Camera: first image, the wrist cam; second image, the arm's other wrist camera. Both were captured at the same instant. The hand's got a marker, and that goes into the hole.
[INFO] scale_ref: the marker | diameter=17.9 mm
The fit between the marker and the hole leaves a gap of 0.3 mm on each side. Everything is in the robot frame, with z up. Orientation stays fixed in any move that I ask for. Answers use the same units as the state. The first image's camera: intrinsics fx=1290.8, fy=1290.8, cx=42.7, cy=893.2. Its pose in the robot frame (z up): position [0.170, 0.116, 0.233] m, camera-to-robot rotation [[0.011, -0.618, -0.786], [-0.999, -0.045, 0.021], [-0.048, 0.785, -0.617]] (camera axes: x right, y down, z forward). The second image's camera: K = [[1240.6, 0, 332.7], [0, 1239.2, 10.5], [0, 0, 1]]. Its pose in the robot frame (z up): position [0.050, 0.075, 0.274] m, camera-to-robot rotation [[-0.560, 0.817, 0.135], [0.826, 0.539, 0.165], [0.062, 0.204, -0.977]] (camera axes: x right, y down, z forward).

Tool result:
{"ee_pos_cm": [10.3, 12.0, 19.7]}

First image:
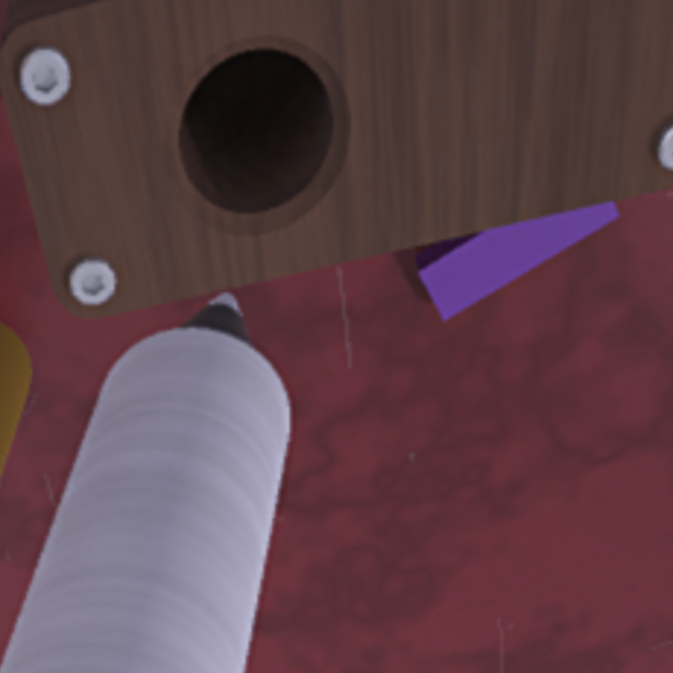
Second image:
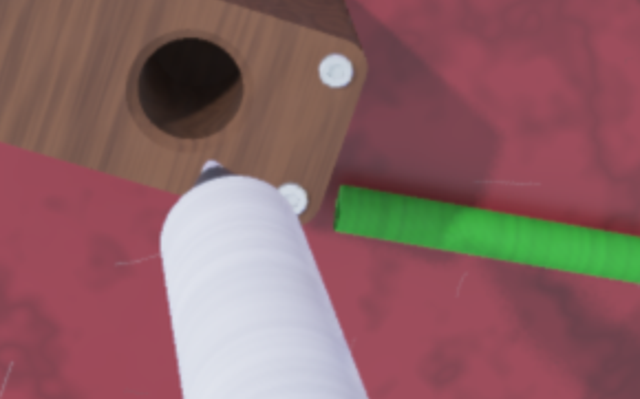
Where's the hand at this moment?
[10.3, 12.0, 19.7]
